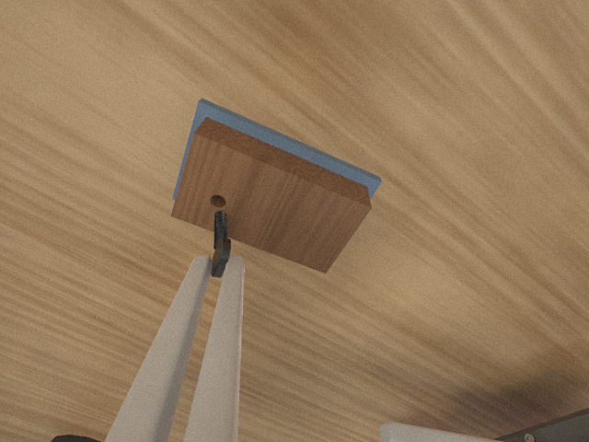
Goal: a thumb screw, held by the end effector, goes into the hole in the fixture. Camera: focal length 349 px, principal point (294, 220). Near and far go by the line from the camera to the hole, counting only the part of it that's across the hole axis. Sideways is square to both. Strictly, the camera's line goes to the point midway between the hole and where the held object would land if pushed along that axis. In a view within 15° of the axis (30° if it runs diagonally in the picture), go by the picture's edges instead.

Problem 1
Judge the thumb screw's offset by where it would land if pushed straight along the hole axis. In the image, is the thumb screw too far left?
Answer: No

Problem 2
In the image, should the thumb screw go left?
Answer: Yes

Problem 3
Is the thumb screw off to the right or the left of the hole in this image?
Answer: The right

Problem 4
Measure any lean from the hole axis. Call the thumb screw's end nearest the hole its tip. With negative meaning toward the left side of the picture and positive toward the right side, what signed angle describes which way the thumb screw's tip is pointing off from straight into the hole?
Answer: -13.5°

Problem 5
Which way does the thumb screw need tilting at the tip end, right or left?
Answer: Right

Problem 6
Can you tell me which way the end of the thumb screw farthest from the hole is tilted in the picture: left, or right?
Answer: Right

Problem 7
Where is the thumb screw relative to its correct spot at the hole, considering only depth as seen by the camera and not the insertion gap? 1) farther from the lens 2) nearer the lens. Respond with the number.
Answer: 1
